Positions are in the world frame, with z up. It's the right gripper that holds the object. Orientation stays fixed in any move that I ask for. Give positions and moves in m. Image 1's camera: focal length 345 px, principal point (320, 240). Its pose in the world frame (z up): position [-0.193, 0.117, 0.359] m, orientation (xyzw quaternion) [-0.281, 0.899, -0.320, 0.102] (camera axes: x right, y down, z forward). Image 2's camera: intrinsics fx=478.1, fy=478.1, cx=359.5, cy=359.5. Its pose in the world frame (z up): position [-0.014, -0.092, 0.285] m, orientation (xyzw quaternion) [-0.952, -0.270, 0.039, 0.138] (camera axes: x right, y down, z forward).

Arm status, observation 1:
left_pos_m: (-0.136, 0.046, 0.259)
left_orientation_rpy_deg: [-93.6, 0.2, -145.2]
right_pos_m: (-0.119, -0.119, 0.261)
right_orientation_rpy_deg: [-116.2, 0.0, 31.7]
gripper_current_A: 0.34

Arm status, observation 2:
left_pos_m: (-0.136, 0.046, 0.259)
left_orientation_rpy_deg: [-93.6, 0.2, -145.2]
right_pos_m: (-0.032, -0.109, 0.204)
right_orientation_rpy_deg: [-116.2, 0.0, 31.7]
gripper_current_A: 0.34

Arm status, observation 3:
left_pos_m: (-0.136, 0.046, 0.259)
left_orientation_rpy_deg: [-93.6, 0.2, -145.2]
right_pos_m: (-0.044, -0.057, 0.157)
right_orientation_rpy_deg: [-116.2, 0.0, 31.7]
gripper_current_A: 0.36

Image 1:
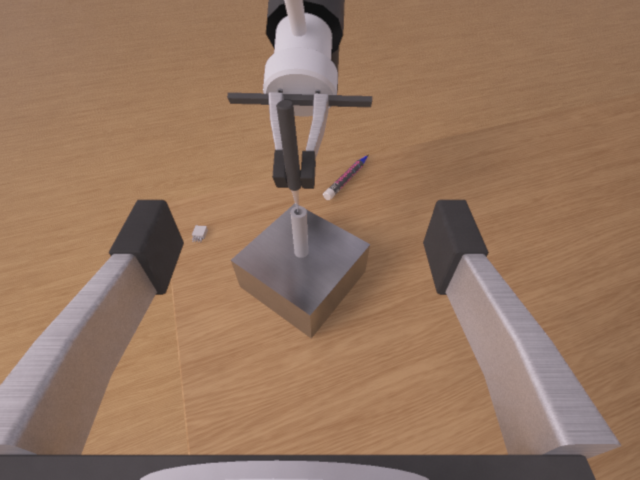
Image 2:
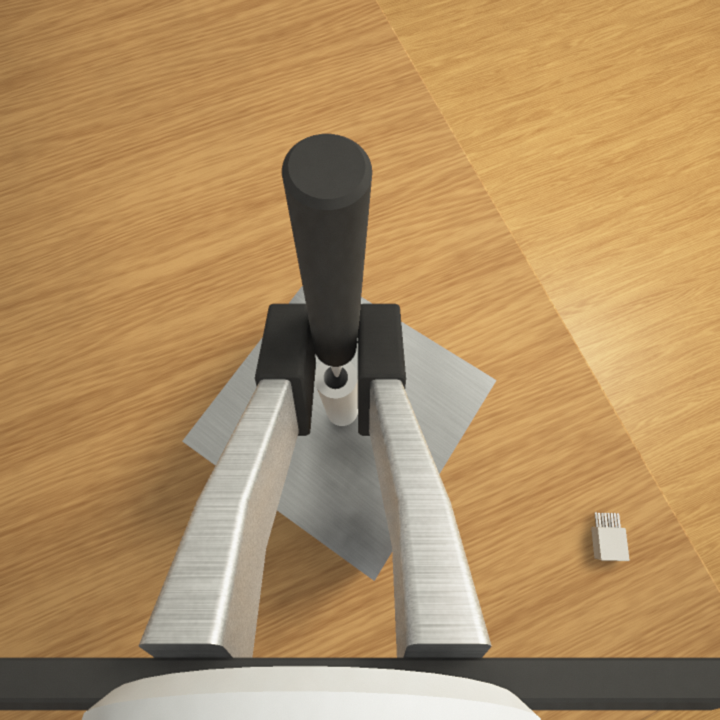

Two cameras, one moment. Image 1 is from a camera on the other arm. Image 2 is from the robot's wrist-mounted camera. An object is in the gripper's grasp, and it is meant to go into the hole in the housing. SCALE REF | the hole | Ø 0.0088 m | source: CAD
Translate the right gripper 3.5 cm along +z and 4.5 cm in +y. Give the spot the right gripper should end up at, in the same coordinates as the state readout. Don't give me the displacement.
(-0.044, -0.012, 0.192)

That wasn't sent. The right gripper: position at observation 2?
(-0.032, -0.109, 0.204)

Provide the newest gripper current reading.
0.36 A
